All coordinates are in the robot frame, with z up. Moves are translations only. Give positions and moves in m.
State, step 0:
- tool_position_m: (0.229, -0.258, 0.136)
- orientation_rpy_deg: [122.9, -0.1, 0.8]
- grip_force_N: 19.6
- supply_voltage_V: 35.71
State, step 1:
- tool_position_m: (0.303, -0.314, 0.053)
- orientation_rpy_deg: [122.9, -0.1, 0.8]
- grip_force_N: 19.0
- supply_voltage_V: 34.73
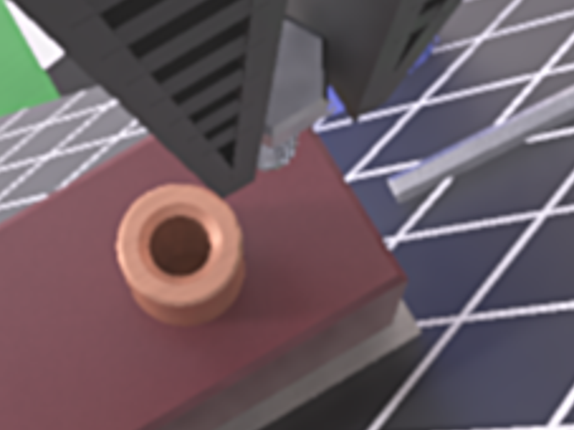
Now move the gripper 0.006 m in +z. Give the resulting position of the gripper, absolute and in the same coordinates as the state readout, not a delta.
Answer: (0.303, -0.314, 0.059)
